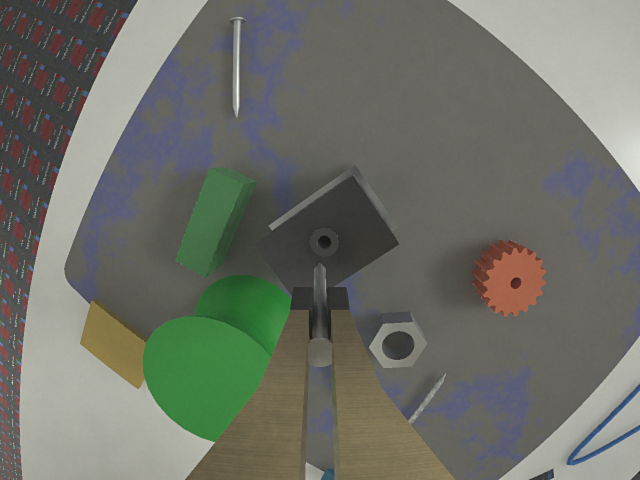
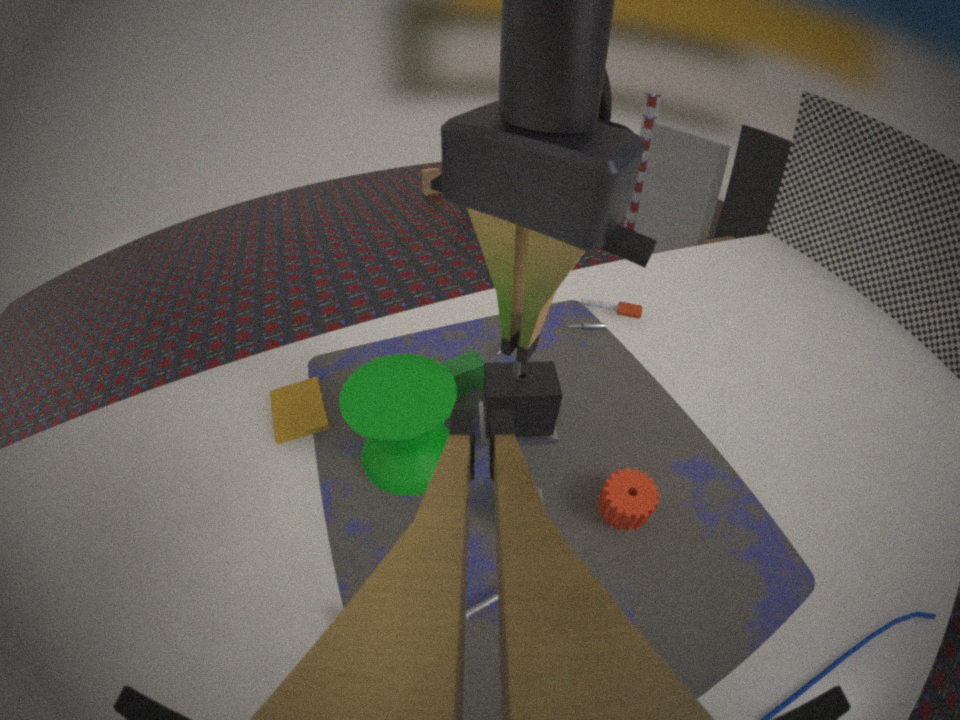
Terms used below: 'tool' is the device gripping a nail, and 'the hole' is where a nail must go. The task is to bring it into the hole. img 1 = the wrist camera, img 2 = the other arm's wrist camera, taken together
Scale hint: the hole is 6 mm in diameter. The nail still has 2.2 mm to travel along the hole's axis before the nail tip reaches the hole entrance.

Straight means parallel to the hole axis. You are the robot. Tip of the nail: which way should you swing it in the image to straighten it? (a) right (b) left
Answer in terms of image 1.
a
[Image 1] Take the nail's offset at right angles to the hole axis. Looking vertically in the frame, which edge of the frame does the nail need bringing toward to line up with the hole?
The top edge
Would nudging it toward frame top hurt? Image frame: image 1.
No
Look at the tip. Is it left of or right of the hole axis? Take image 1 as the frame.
Left
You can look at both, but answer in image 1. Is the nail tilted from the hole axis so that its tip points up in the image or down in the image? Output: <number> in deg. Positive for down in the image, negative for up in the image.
-8.8
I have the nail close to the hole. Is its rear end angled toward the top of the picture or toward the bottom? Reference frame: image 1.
Bottom
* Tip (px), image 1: [319, 263]
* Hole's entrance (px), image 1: [324, 242]
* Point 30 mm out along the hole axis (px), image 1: [317, 259]
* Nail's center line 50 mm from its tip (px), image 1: [319, 325]
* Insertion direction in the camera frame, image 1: [0.10, -0.20, 0.97]
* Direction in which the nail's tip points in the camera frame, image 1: [0.00, -0.35, 0.94]
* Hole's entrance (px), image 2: [522, 375]
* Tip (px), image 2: [515, 379]
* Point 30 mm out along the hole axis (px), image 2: [526, 345]
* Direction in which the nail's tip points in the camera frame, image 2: [-0.02, 0.62, 0.78]
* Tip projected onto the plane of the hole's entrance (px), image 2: [515, 381]
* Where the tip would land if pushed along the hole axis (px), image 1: [320, 262]
